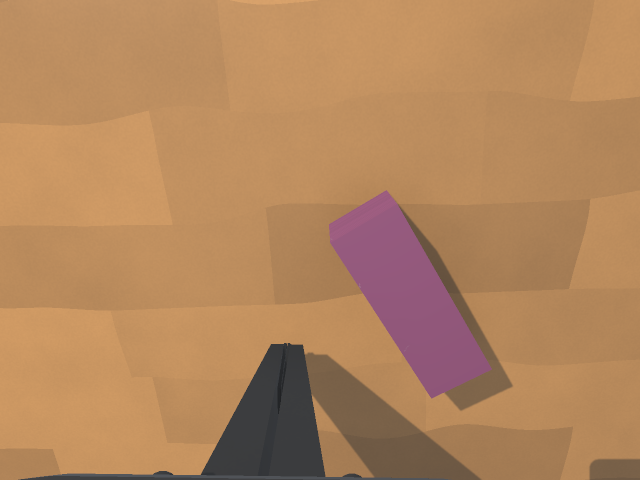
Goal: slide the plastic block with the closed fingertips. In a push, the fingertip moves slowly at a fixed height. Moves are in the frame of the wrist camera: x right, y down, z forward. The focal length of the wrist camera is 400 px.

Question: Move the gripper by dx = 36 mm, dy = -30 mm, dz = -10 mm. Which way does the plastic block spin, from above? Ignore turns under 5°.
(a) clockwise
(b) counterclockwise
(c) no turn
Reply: a

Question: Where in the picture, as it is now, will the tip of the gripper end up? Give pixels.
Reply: (393, 271)

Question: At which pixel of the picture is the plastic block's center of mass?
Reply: (409, 295)
